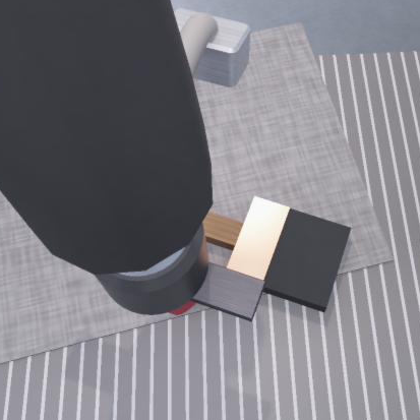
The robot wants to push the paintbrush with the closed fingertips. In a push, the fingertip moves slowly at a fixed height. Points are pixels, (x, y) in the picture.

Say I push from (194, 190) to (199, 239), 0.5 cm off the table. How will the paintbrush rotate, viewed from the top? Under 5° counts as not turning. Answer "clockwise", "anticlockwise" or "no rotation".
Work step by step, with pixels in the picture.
In the picture, it goes mostly down.
The center of mass is at (251, 241).
The push's line passes left of the center of mass.
Pushing down, left of the center of mass, turns it counterclockwise.
Answer: anticlockwise
